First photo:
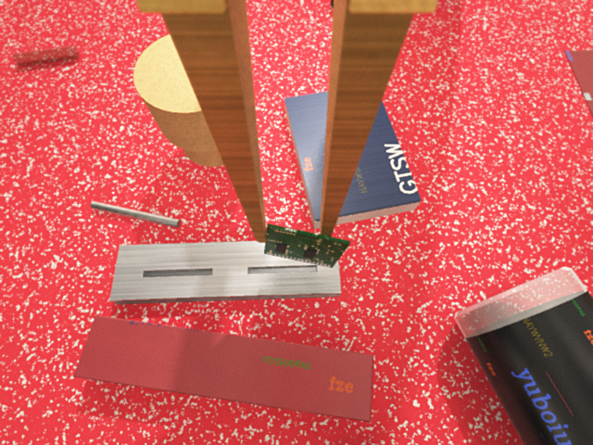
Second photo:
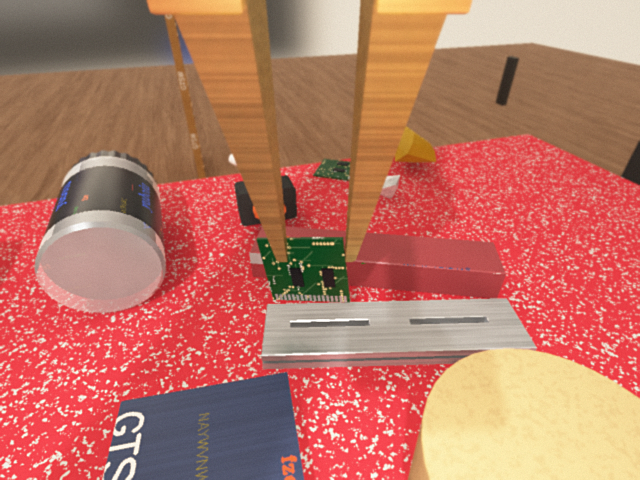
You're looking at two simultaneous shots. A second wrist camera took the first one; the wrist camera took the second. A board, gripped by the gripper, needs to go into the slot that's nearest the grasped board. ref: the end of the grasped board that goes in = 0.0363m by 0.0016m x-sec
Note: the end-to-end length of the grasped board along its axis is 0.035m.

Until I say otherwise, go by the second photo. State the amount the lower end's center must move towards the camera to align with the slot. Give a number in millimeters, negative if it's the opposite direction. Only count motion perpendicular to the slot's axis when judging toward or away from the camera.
-0.3
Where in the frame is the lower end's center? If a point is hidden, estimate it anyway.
(311, 300)
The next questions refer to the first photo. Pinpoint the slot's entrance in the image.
(282, 269)
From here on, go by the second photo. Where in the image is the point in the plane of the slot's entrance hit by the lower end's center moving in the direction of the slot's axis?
(311, 323)
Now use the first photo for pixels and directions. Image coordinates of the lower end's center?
(298, 259)
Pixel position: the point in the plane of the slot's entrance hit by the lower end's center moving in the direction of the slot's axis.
(298, 268)
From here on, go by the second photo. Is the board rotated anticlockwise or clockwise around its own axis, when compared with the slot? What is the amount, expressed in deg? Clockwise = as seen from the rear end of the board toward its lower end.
Clockwise, 12°
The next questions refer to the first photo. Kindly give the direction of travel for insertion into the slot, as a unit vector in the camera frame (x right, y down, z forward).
[0.00, 0.40, 0.92]
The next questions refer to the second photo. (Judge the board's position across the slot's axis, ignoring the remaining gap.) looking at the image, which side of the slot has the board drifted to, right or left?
left
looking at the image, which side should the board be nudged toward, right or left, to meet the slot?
right
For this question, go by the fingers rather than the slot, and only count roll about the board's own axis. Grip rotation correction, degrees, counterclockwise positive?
+10°
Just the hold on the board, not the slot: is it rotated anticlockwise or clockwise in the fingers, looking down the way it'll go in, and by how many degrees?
Clockwise, 10°
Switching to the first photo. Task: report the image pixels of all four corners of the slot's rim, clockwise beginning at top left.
(247, 267), (316, 264), (317, 271), (247, 273)
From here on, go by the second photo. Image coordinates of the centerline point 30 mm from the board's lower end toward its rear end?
(300, 248)
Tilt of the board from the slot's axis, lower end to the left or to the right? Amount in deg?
Right, 7°
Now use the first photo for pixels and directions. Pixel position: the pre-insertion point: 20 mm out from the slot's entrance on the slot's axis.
(280, 257)
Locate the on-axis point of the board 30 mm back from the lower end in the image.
(307, 238)
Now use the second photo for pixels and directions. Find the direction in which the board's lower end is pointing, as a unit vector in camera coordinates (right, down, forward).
[0.13, 0.80, 0.59]
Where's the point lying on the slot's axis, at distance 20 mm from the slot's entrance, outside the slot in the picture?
(330, 293)
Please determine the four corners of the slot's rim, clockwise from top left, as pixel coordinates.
(290, 321), (368, 319), (370, 325), (290, 327)
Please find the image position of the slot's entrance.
(330, 323)
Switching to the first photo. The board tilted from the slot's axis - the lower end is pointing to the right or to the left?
Left
